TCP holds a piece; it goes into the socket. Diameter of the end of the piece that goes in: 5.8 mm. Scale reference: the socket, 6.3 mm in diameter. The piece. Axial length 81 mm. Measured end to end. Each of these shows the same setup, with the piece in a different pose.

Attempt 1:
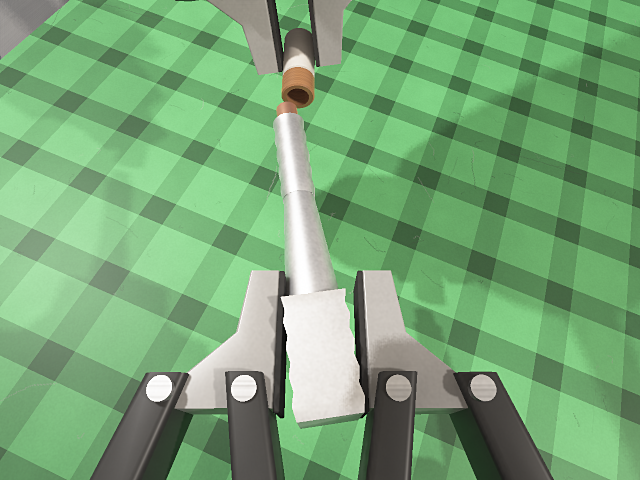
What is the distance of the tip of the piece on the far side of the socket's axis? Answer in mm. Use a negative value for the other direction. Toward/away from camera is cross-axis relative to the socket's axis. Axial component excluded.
0.6
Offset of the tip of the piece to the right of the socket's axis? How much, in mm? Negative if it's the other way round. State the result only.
-3.1
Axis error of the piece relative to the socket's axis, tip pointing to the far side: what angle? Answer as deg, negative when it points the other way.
1
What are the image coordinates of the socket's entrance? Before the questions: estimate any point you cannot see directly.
(297, 97)
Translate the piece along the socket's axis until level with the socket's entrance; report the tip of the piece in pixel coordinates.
(286, 98)
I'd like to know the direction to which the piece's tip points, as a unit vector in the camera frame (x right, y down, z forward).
[-0.14, -0.87, 0.46]

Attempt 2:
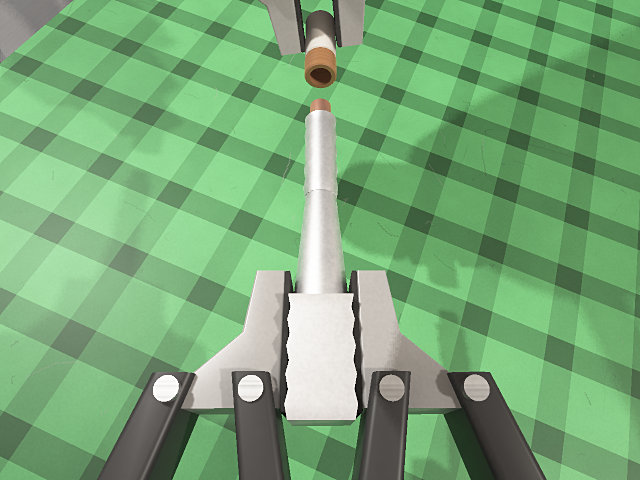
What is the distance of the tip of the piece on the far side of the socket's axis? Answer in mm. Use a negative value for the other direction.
0.0
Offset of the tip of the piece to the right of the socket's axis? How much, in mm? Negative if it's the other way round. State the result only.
0.0
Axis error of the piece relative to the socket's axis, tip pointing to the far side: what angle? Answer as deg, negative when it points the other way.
0
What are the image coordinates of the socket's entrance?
(320, 76)
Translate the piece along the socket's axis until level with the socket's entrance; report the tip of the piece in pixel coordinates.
(320, 76)
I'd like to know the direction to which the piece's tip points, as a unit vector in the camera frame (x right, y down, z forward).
[0.00, -0.89, 0.46]

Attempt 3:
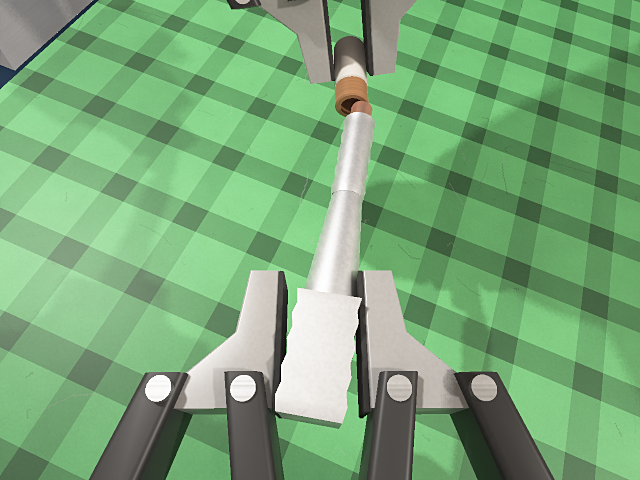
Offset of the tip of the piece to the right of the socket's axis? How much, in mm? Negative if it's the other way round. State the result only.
2.8
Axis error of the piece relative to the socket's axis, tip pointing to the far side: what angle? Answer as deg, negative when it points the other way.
1
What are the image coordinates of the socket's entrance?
(351, 106)
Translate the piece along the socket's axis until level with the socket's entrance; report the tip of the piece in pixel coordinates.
(361, 105)
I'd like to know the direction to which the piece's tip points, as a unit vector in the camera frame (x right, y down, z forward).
[0.17, -0.88, 0.45]

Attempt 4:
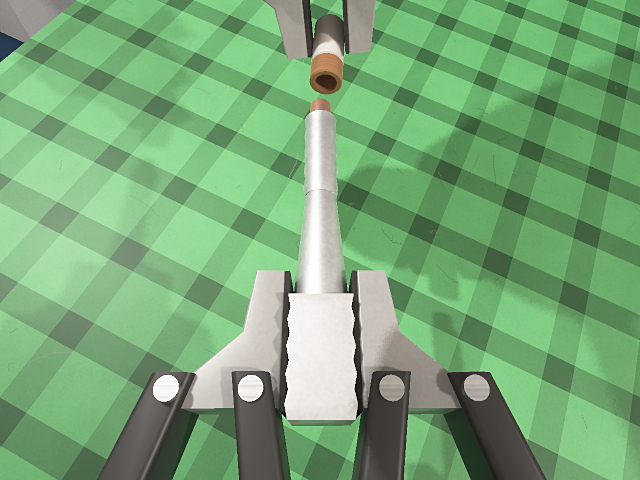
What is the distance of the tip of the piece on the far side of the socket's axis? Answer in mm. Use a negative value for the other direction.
0.7
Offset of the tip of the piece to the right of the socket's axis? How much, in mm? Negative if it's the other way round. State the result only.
-1.0
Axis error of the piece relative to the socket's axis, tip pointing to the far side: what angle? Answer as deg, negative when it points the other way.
1
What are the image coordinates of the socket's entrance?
(325, 83)
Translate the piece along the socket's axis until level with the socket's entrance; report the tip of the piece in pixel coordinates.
(322, 84)
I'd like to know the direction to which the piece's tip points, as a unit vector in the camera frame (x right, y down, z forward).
[0.00, -0.89, 0.46]

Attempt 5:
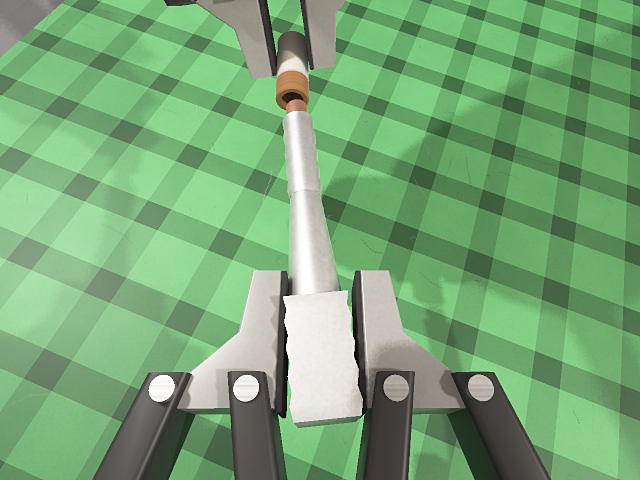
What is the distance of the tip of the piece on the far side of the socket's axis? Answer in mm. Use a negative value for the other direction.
-0.4
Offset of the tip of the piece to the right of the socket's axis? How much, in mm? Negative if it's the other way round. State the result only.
1.2
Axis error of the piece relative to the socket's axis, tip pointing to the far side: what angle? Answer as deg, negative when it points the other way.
0
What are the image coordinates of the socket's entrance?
(292, 100)
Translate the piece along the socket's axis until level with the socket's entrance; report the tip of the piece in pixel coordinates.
(296, 99)
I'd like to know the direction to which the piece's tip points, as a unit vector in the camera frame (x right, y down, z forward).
[-0.10, -0.88, 0.46]

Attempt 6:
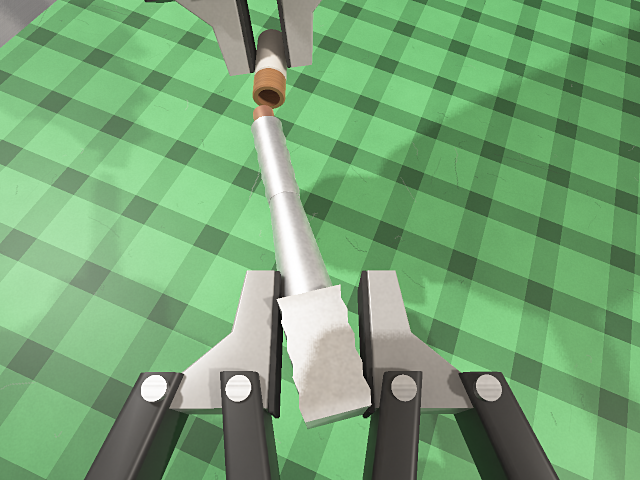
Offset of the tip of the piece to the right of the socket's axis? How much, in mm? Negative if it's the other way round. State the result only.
-1.3
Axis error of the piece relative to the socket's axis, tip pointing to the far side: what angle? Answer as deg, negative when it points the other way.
4
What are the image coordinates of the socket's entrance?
(268, 98)
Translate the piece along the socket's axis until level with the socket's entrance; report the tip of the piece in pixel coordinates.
(264, 97)
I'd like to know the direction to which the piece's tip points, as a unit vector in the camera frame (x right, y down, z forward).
[-0.24, -0.85, 0.46]

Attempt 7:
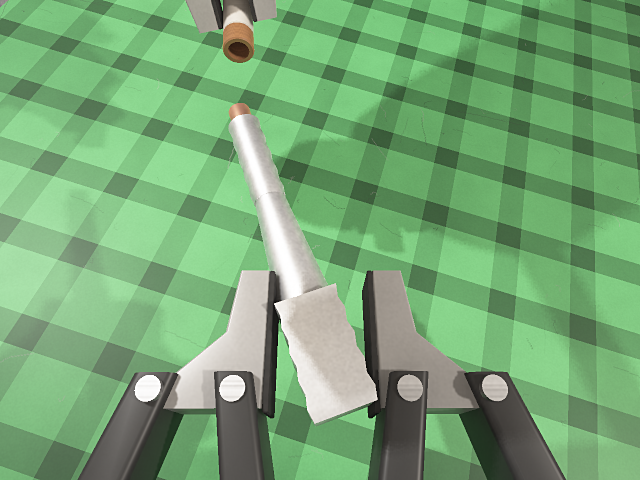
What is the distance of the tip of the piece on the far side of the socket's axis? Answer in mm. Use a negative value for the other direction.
-1.4
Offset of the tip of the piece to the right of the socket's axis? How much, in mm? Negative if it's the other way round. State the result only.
-0.2
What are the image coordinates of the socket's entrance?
(238, 51)
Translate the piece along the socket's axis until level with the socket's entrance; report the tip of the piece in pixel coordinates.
(237, 47)
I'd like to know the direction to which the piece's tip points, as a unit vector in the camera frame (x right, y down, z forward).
[-0.33, -0.85, 0.41]

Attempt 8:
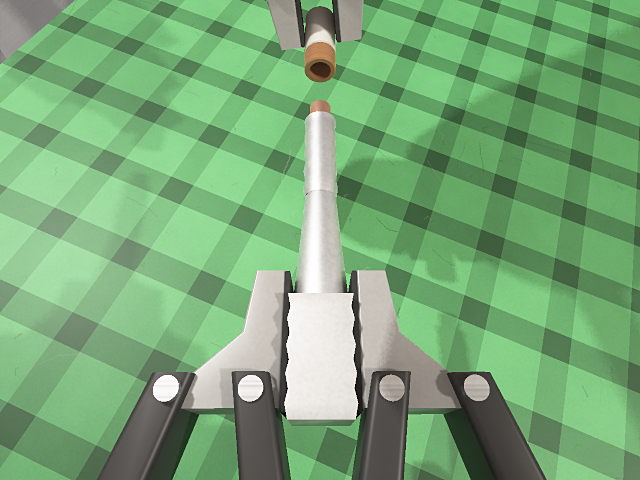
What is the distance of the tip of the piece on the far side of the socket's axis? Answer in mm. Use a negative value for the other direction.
-0.2
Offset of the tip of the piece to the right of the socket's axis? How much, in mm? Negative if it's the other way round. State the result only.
0.0
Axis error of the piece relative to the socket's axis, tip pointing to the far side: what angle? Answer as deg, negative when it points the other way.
0
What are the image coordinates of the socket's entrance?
(320, 71)
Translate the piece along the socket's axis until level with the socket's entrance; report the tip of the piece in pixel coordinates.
(320, 70)
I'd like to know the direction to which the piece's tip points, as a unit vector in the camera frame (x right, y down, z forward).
[0.00, -0.88, 0.47]
